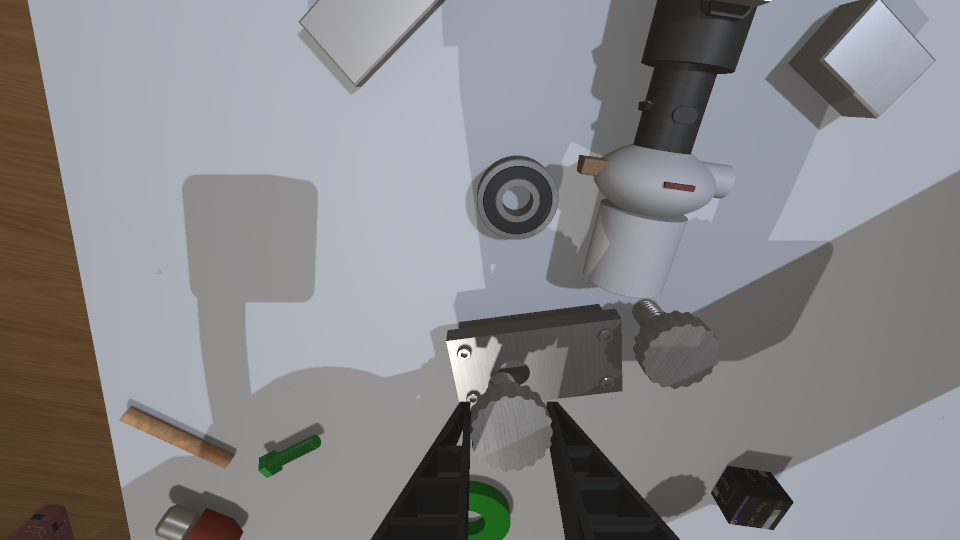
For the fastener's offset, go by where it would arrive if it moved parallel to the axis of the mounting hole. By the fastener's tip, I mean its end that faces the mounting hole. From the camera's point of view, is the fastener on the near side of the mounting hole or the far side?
The far side.

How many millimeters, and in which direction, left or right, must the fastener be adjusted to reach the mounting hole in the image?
5 mm, right

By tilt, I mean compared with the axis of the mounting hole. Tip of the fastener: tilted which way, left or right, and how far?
4° to the left

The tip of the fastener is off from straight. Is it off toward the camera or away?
away
